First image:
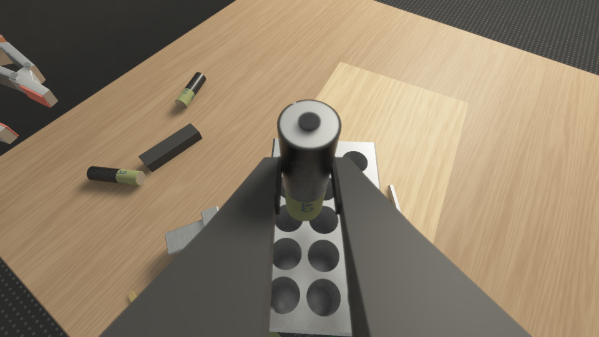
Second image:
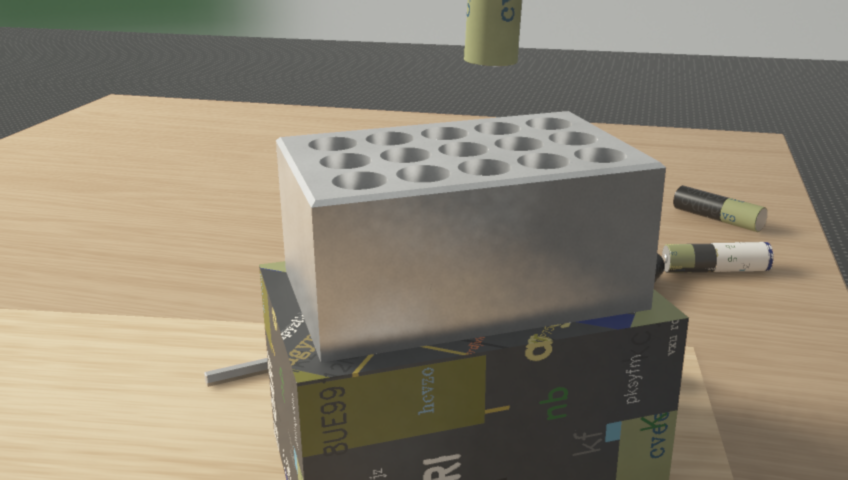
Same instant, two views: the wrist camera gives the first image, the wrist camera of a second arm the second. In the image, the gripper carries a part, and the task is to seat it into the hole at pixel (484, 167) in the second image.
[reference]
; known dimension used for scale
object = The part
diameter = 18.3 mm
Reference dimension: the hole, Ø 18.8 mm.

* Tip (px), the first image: (303, 204)
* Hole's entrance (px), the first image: (288, 217)
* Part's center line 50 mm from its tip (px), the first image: (307, 151)
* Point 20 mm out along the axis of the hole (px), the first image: (287, 205)
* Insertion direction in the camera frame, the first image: [0.00, 0.50, 0.87]
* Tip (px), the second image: (490, 61)
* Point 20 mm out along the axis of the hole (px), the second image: (485, 110)
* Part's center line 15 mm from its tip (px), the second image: (493, 16)
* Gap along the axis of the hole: 34.5 mm
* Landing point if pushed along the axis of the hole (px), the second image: (488, 158)
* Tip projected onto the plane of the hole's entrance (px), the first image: (302, 226)

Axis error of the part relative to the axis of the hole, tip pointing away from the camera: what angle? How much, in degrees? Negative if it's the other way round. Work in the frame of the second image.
-1

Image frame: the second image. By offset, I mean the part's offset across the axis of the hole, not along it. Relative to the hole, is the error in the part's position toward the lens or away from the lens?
Away from the lens

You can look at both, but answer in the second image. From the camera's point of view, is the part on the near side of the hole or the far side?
The far side.

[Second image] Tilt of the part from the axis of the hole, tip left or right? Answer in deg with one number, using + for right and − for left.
-3

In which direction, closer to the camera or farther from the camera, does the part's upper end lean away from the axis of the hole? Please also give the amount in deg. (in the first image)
Closer, 3°

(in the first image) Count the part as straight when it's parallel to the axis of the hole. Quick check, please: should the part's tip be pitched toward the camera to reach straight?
Yes
